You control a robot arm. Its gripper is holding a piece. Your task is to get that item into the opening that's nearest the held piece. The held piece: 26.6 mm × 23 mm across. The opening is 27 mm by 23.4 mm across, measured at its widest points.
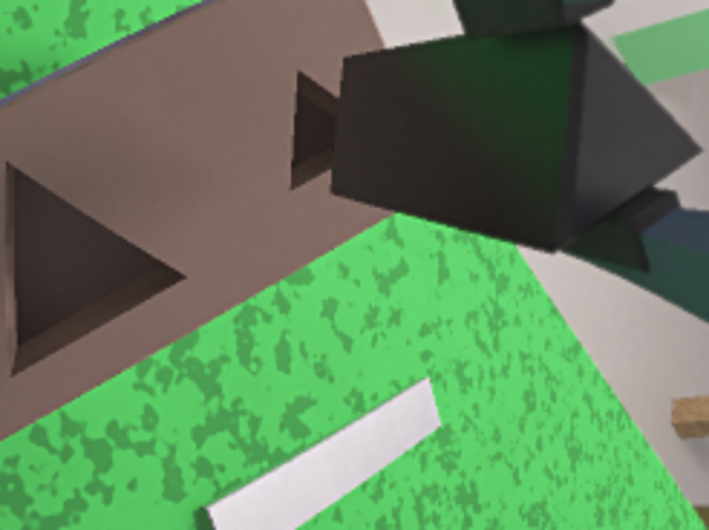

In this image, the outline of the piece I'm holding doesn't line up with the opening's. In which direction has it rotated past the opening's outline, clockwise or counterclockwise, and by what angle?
Clockwise, 2°.
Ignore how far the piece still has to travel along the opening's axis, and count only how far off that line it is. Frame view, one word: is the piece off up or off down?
up
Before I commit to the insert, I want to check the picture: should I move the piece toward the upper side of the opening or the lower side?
Move it toward the lower side in the picture.
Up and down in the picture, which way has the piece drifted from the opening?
Up
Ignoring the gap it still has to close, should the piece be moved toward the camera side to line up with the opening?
Yes
